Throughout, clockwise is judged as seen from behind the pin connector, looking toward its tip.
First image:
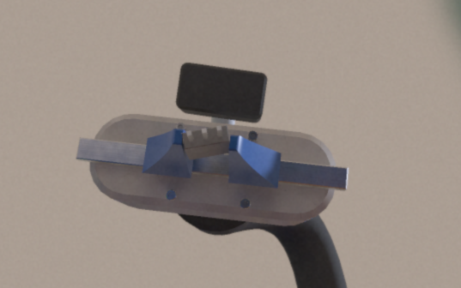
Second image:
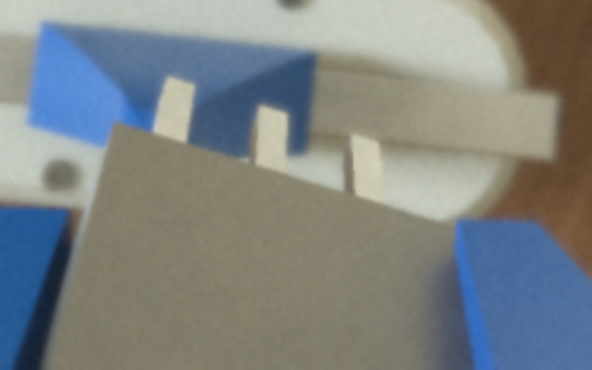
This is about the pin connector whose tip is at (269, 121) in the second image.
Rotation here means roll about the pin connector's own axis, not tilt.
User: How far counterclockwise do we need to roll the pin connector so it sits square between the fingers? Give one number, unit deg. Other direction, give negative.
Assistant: +17
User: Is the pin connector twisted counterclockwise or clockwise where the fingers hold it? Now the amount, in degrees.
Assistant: Clockwise, 17 degrees
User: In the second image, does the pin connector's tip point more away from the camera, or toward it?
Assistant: Away
